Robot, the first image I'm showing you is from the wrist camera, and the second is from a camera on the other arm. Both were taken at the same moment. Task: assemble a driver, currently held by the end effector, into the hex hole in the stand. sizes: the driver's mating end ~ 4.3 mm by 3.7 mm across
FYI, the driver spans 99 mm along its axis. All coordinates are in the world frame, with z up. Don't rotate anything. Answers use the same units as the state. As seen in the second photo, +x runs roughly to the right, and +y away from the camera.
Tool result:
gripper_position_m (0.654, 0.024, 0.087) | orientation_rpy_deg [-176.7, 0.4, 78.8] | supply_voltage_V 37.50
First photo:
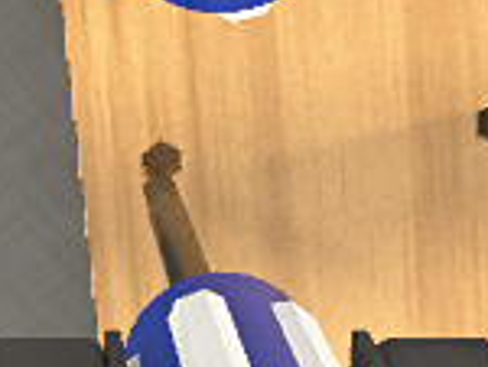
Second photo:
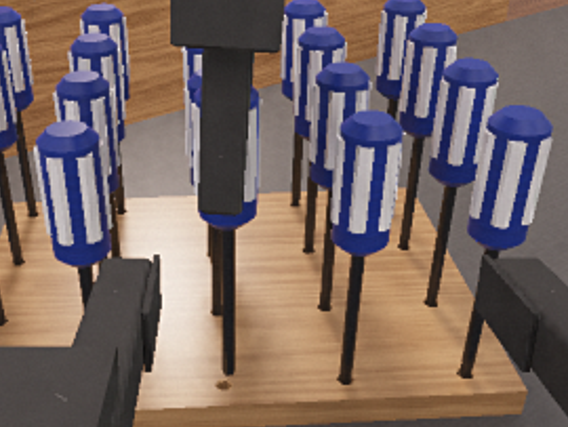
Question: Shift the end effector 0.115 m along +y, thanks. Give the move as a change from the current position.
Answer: (0.000, 0.115, 0.000)
